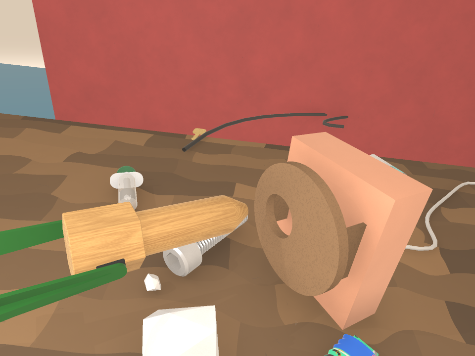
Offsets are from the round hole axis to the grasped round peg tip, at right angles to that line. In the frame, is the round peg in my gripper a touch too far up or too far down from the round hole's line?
up
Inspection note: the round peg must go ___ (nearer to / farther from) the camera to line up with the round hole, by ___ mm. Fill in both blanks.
Nearer to, 13.7 mm
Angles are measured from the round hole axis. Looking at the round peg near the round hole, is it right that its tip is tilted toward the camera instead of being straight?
No
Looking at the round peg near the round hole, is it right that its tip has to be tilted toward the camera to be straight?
Yes
